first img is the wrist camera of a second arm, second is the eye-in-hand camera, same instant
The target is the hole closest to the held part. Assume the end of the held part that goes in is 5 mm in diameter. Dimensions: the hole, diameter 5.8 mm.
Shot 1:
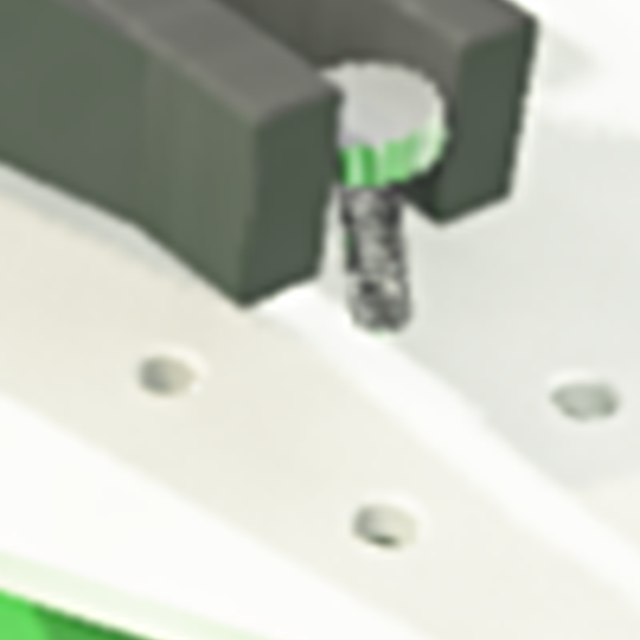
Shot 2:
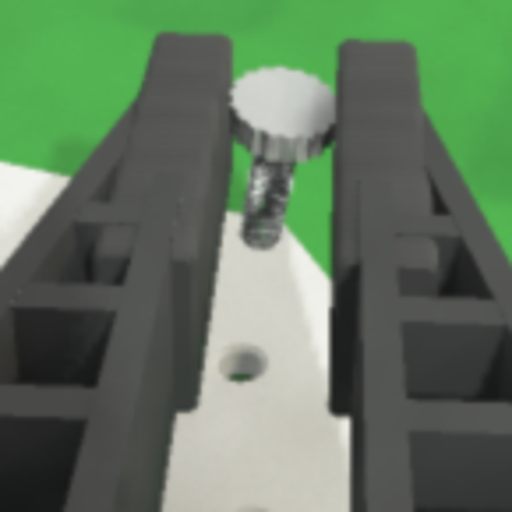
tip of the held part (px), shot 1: (382, 321)
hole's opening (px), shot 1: (386, 519)
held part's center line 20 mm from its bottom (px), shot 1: (361, 110)
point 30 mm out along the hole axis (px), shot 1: (430, 231)
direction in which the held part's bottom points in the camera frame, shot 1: [0.09, 0.63, 0.77]
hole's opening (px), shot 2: (240, 362)
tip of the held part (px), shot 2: (259, 236)
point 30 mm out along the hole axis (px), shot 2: (241, 164)
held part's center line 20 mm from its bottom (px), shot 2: (284, 104)
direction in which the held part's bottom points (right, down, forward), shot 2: [-0.17, 0.78, 0.60]
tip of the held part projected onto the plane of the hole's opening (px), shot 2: (257, 372)
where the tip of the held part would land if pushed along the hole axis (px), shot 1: (354, 518)
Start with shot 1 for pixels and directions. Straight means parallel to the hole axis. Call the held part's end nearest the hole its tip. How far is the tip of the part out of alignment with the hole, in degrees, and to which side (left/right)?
10.9 degrees, right
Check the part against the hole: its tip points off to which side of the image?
Right
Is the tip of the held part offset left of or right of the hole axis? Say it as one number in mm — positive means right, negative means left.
-2.7
